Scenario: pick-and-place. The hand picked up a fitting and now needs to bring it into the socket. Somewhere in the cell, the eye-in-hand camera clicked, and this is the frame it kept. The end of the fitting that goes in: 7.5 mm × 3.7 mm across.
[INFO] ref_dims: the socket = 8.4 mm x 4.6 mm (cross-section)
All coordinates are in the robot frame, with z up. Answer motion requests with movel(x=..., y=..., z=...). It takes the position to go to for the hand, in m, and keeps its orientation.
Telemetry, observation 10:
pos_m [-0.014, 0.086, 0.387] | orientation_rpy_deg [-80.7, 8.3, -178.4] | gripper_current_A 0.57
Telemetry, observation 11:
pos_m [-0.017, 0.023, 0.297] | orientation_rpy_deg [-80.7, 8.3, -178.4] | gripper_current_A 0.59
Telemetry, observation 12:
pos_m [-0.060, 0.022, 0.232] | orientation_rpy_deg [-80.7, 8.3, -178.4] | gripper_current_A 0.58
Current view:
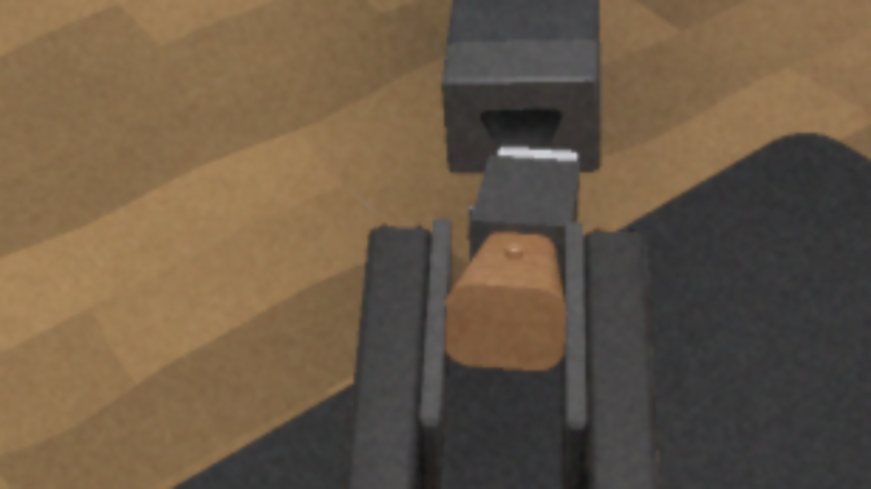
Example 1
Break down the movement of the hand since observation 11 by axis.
[-0.043, -0.001, -0.065]
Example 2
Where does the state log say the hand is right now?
[-0.060, 0.022, 0.232]
